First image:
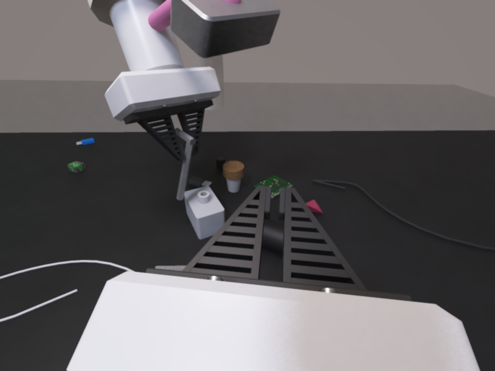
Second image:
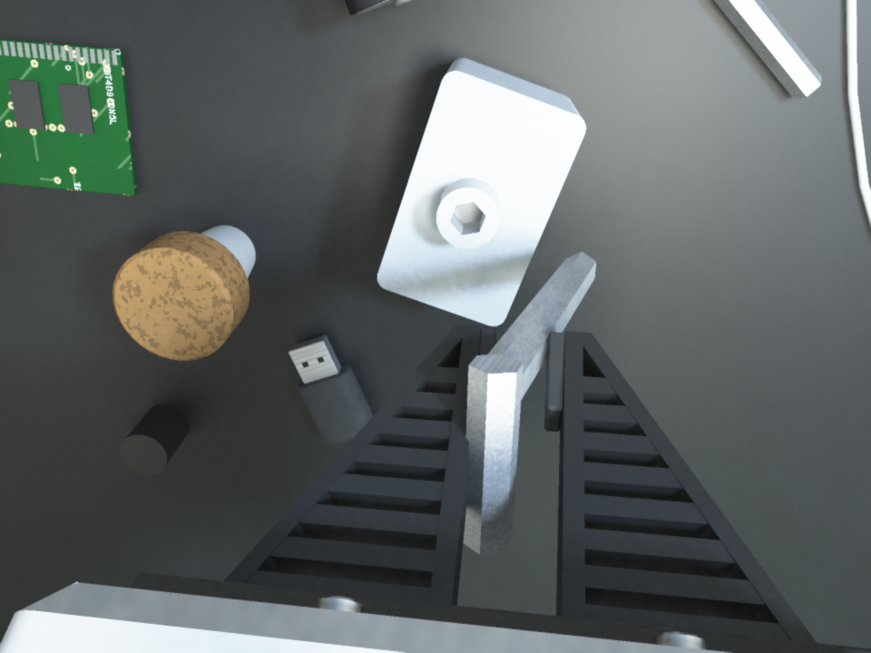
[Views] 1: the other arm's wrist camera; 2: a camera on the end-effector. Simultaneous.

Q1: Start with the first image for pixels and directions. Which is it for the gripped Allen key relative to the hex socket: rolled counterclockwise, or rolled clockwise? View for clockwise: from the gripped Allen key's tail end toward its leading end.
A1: counterclockwise
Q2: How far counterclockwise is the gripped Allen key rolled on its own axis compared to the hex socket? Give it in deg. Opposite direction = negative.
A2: 19.0
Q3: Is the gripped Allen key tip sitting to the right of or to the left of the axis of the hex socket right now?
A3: left
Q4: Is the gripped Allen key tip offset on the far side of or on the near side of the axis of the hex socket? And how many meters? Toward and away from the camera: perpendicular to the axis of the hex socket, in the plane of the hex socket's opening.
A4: near side, 0.005 m
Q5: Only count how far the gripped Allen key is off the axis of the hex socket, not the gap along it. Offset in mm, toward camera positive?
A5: 5 mm
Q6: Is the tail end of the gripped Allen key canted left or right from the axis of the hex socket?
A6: right
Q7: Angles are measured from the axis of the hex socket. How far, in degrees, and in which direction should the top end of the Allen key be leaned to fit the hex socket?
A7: 16.1° to the left
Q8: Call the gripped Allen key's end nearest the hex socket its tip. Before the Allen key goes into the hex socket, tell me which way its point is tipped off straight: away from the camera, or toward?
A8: Toward
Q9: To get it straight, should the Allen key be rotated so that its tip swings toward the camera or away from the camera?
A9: Away from the camera
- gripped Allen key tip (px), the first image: (179, 198)
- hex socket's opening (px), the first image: (203, 194)
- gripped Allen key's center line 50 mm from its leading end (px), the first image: (187, 159)
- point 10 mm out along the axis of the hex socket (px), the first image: (203, 187)
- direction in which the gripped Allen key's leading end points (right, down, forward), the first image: [-0.28, 0.85, 0.44]
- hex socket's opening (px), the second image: (467, 218)
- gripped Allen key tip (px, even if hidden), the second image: (580, 267)
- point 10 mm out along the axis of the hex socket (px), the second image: (466, 232)
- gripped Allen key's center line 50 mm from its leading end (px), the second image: (530, 339)
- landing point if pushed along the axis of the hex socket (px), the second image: (580, 266)
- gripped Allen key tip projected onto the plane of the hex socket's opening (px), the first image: (179, 199)
